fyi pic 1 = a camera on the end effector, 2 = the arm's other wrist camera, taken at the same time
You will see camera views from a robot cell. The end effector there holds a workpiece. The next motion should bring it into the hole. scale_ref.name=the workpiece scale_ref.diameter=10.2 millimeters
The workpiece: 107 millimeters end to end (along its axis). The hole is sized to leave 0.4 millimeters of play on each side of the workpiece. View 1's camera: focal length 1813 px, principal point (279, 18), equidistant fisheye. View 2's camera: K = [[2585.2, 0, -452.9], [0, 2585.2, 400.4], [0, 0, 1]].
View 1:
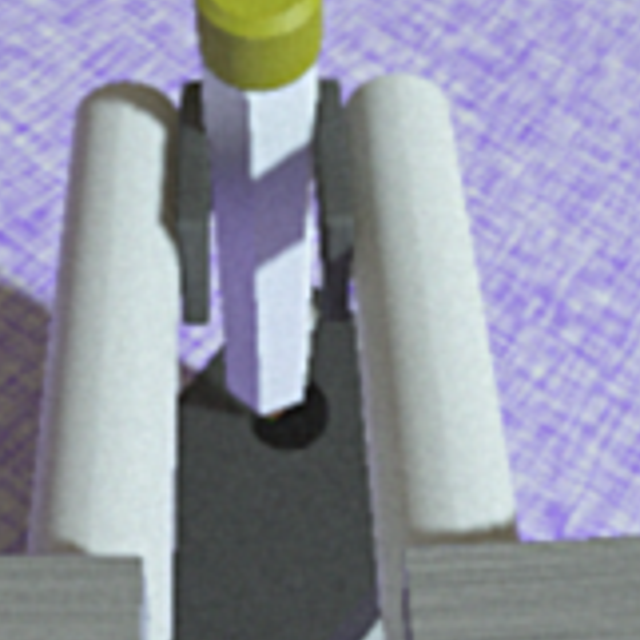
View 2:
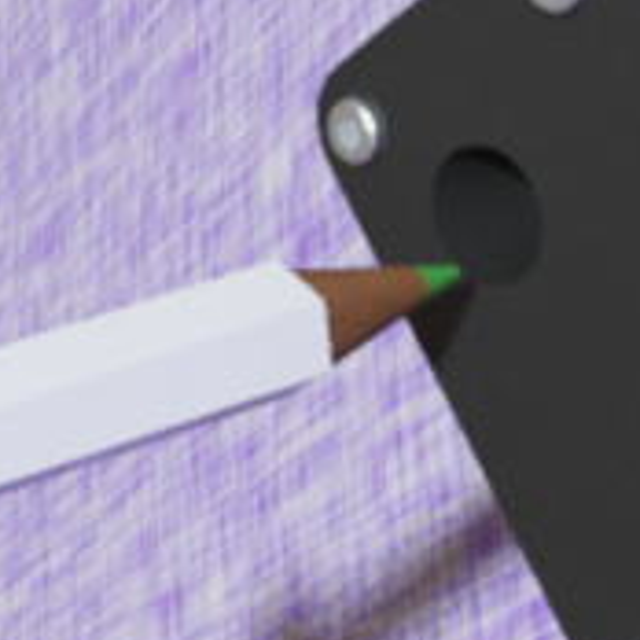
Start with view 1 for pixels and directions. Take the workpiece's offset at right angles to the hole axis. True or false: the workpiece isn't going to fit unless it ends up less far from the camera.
False
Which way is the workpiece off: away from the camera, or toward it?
toward
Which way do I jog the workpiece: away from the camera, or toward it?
away
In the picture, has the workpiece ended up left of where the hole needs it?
Yes
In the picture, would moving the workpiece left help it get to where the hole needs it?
No
